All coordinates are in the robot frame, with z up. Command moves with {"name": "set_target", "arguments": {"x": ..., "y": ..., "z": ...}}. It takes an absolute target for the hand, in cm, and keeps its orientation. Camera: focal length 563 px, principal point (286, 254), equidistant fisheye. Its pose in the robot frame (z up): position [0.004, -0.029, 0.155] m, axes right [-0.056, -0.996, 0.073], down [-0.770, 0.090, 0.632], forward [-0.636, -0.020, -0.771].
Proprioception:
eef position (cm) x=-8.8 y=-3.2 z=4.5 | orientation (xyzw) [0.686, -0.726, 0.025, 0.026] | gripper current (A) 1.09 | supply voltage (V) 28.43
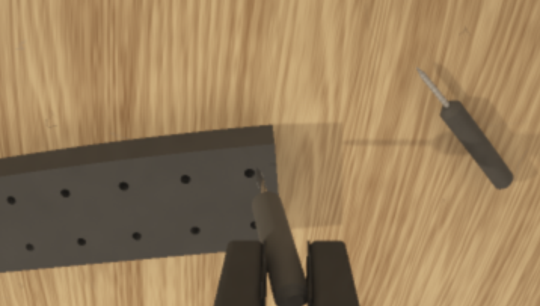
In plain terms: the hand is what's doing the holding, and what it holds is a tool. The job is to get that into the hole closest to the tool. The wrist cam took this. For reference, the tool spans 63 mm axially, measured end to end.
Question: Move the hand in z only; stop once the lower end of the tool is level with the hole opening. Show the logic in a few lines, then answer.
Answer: Now at x=-8.8 y=-3.2 z=4.5
Move by x=0.0 y=0.0 z=-0.2
x: -8.8 + 0.0 = -8.8
y: -3.2 + 0.0 = -3.2
z: 4.5 - 0.2 = 4.3
So: {"name": "set_target", "arguments": {"x": -8.8, "y": -3.2, "z": 4.3}}
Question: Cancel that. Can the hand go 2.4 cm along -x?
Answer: {"name": "set_target", "arguments": {"x": -11.2, "y": -3.2, "z": 4.5}}
